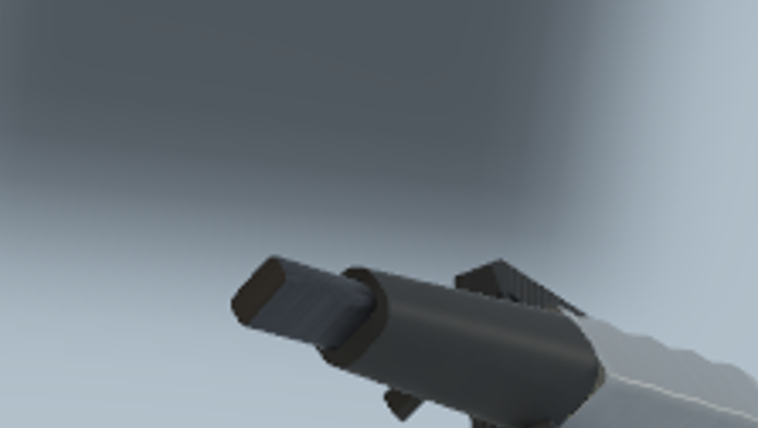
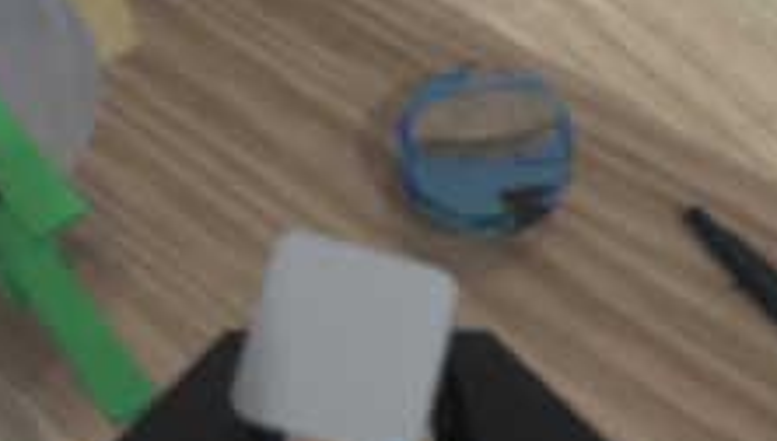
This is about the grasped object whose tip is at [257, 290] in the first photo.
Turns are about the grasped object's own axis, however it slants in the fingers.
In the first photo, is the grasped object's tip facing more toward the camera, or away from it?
toward
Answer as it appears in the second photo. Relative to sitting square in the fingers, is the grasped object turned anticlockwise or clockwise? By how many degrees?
clockwise, 16 deg
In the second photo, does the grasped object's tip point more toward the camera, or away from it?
away
